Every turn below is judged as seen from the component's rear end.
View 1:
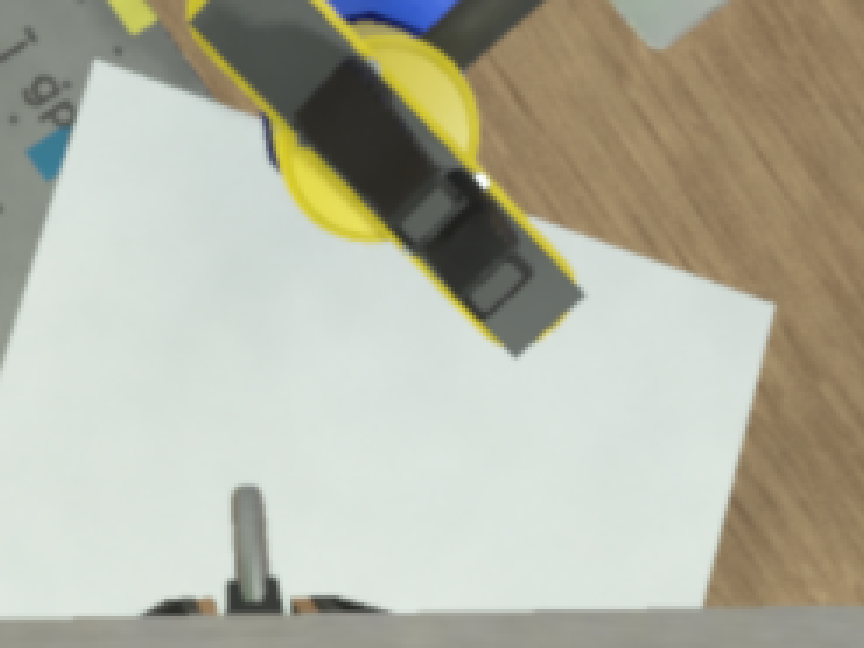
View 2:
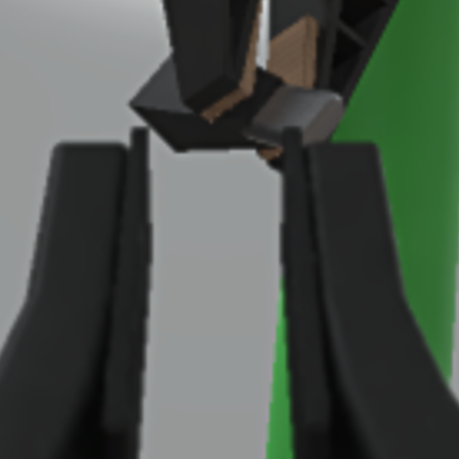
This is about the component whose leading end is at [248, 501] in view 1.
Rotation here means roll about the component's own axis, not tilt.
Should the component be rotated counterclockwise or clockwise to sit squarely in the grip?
Clockwise
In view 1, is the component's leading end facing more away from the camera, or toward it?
Away
